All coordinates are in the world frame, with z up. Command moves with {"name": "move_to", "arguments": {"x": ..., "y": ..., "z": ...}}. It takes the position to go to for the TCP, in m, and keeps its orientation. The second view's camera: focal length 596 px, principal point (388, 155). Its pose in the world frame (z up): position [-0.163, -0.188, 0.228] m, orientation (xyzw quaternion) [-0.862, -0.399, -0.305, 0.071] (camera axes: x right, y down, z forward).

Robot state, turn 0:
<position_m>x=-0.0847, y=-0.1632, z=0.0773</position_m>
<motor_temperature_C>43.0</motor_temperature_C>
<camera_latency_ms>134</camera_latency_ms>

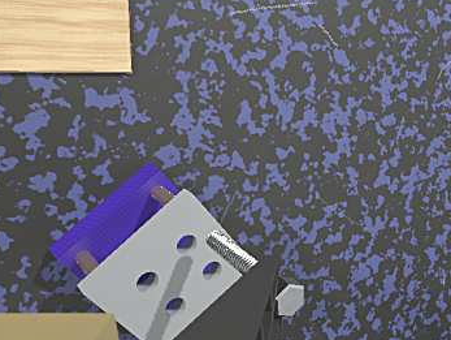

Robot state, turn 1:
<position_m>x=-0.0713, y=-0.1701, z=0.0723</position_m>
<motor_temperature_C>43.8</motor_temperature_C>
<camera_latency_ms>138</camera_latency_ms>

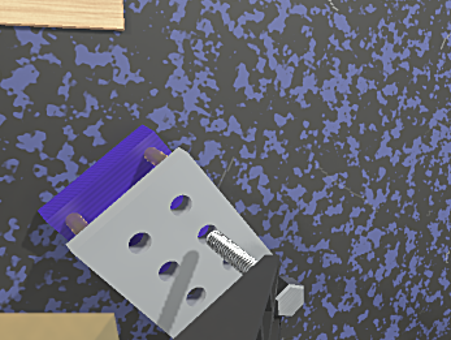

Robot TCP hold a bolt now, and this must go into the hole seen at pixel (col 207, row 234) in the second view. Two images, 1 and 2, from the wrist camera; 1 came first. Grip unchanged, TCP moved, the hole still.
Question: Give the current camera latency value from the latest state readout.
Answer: 138 ms
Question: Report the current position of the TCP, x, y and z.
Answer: x=-0.0713, y=-0.1701, z=0.0723
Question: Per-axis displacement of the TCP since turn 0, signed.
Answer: x=0.0134, y=-0.0069, z=-0.0050
